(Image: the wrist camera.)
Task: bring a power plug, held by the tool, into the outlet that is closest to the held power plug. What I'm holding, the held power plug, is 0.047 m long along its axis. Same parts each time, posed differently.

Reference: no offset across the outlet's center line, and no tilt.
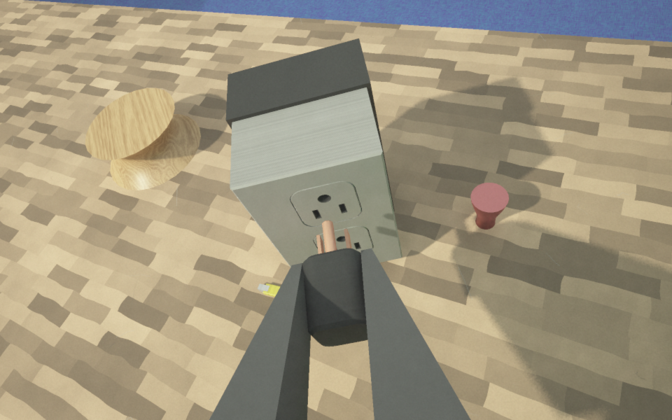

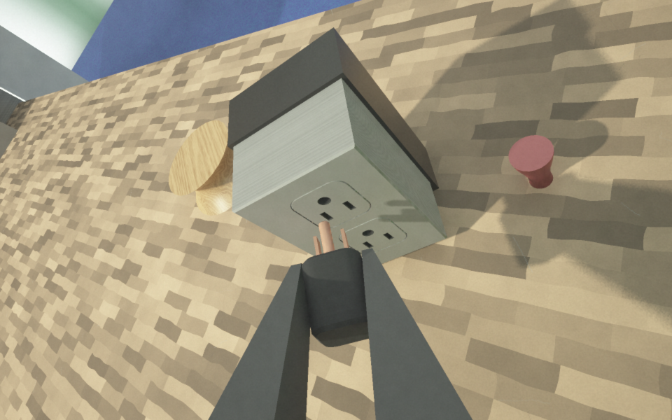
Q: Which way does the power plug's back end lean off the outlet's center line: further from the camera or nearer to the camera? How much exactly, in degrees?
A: 0°
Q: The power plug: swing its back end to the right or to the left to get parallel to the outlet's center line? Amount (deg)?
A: Left, 3°
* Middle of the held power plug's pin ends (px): (327, 229)
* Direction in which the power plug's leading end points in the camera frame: [-0.18, -0.81, 0.55]

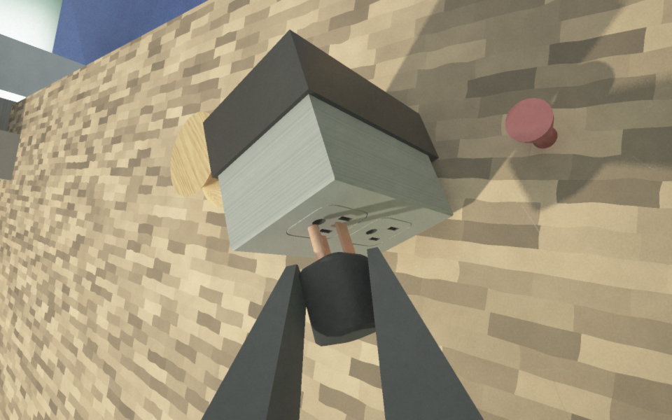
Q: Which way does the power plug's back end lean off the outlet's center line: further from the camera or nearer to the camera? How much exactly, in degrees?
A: 0°
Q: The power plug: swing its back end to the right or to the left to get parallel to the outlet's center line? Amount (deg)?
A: Left, 1°
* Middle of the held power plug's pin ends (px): (322, 227)
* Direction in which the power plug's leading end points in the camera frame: [-0.27, -0.87, 0.41]

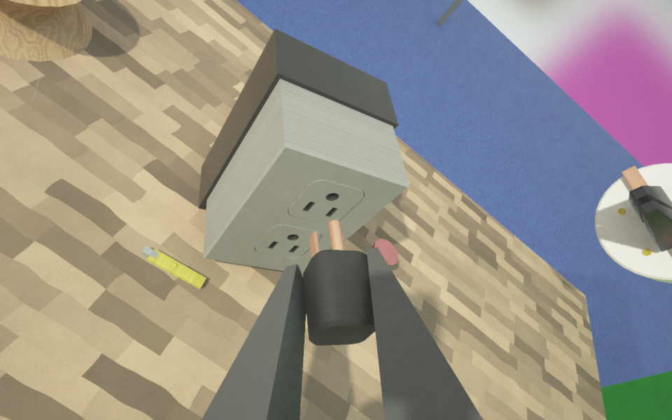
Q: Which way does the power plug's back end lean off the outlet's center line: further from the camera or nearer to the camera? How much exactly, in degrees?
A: 0°
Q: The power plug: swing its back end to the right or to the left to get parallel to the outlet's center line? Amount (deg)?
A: Left, 1°
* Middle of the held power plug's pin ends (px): (329, 229)
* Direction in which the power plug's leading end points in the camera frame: [-0.13, -0.82, 0.56]
